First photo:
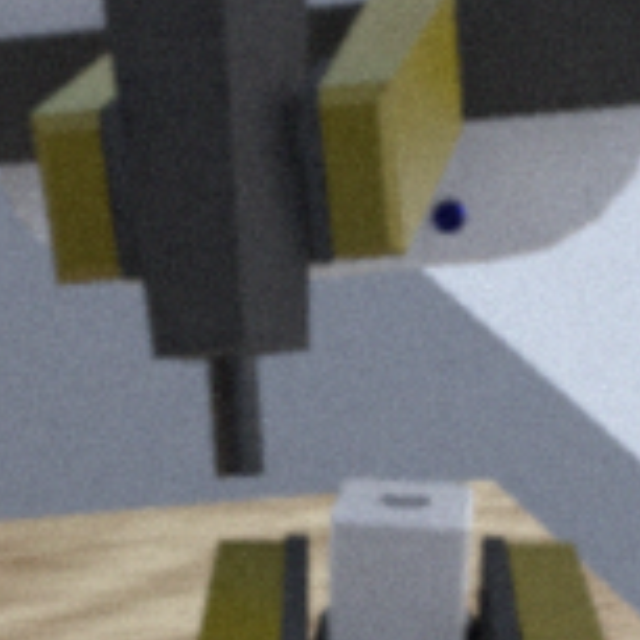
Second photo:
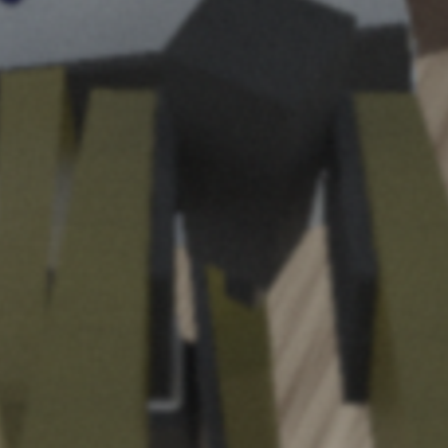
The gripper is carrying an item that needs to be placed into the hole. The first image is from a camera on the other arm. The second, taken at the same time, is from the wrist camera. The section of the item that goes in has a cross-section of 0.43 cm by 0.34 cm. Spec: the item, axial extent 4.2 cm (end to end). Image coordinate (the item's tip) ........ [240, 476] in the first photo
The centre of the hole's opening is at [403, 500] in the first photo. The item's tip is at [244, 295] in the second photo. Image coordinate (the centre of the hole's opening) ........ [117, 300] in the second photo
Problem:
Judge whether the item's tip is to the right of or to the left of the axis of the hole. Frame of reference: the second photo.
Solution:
right
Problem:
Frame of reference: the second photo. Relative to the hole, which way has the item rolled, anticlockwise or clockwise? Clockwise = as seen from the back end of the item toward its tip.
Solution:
clockwise
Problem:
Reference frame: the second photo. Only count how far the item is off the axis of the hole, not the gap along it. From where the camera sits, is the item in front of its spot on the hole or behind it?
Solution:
in front
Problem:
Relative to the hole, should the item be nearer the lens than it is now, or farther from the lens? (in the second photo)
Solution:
Farther
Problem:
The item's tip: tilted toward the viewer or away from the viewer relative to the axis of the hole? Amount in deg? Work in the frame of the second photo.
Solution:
away, 17.5°
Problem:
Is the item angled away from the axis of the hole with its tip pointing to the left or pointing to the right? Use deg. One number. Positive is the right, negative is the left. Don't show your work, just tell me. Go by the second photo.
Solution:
-4.9
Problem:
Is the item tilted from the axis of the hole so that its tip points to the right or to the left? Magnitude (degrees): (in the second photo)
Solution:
left, 4.9°
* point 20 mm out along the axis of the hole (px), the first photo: [415, 258]
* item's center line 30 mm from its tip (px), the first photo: [214, 117]
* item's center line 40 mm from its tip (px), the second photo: [258, 51]
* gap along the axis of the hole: 0.8 mm
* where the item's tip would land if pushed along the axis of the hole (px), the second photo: [244, 300]
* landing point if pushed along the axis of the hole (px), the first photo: [240, 485]
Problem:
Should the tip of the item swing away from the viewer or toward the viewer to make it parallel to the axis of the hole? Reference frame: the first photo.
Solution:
away
